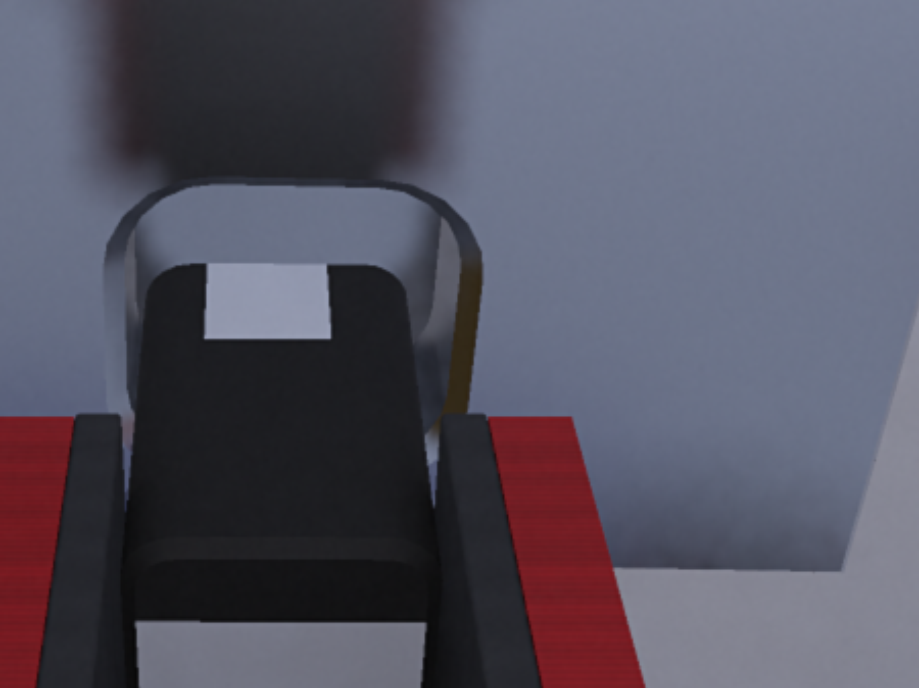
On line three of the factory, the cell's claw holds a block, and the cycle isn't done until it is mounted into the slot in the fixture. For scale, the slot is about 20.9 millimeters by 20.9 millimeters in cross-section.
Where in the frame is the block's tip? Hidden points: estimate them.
x=275, y=363

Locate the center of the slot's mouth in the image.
x=290, y=340

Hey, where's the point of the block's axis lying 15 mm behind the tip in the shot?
x=278, y=541

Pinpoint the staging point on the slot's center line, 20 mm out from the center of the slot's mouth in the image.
x=297, y=552

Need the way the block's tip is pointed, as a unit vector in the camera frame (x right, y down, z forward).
[0.00, -0.57, 0.82]

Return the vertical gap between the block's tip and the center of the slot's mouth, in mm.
9

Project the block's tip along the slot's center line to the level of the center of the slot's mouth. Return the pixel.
x=273, y=281

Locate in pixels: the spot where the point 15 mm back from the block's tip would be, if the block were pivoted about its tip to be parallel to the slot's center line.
x=278, y=535

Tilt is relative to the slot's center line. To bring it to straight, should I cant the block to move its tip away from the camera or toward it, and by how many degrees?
Tip away from the camera, 2°

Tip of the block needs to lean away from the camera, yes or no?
Yes

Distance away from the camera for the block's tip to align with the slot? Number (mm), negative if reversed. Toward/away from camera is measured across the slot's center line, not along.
4
